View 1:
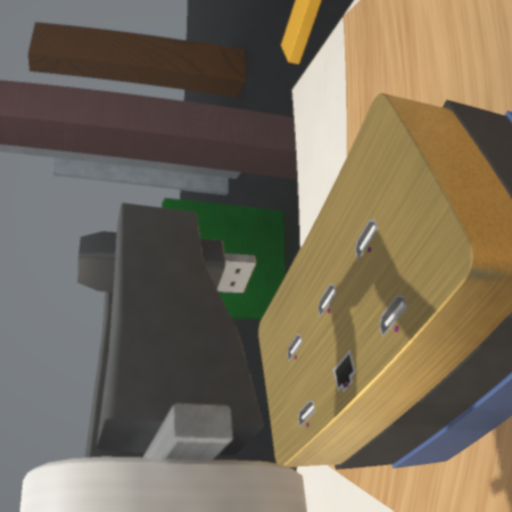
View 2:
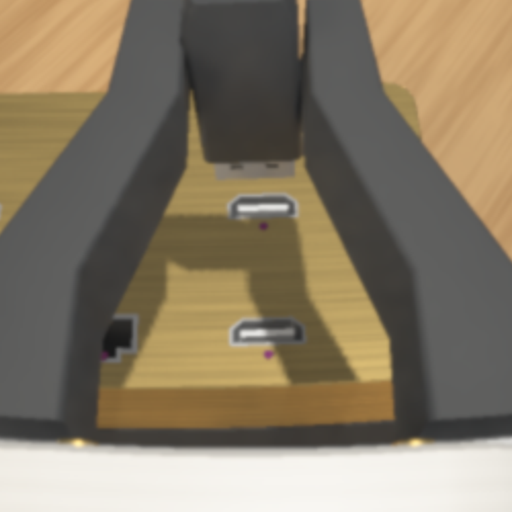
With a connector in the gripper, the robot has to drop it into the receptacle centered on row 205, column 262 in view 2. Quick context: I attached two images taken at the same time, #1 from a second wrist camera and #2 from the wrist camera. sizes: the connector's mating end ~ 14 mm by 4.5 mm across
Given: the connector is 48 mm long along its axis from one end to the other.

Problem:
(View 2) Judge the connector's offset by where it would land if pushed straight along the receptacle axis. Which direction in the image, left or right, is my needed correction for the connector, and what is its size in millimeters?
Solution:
Right, 1 mm
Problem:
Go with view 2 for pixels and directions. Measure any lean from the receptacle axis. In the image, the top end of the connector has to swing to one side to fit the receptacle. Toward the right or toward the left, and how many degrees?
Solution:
Toward the right, 2°
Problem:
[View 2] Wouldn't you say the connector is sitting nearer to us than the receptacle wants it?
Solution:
Yes
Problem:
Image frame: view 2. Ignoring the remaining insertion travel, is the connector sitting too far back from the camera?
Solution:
No.
